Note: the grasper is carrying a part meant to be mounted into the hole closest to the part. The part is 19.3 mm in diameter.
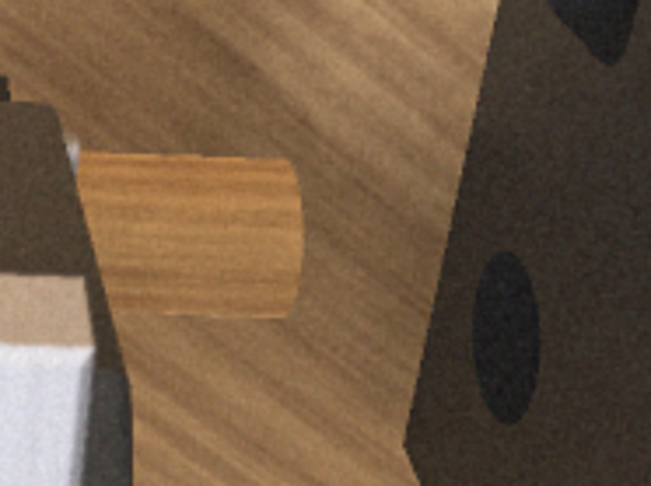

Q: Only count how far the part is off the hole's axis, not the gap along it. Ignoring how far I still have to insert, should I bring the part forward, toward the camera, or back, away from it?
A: I should bring it back.
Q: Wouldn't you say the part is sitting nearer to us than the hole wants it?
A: Yes
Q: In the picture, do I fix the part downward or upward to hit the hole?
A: Fix it downward in the picture.
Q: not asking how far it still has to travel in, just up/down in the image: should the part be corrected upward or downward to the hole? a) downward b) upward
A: a
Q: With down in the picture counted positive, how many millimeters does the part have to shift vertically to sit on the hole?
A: 11.0 mm
